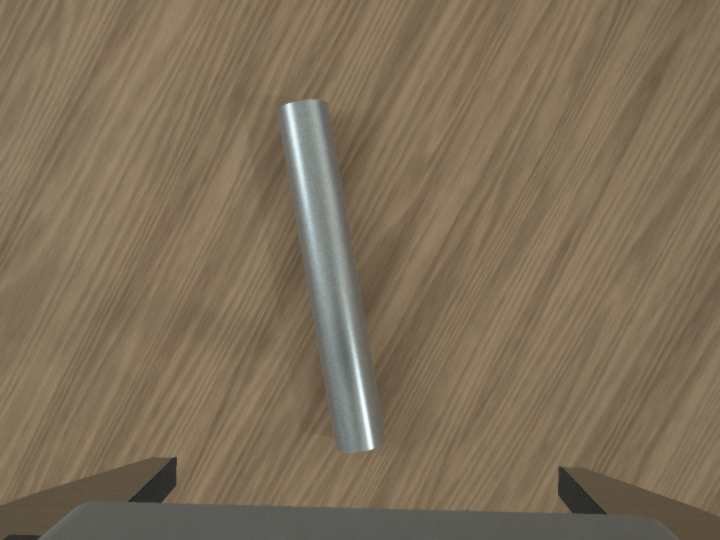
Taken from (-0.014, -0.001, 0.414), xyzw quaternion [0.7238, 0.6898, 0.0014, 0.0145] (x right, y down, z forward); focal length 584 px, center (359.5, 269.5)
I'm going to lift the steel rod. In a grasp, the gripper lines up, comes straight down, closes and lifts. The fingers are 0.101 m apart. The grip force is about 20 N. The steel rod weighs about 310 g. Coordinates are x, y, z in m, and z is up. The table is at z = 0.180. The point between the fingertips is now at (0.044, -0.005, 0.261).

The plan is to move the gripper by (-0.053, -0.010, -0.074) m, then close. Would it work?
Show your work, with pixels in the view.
Open fingertips: (207, 268) and (465, 273)
Their height above the table: 0.007 m
Way in: clear.
The fingers overlap it by 0.013 m from their tips.
Width at the pads: 0.020 m
Once gripped, the pads press on it about 10° from head-on.
Weight: about 310 g
Center of mass: (331, 276), 0.002 m horizontally from the middle of where it's gripped
The pads can hold that.
Answer: Yes
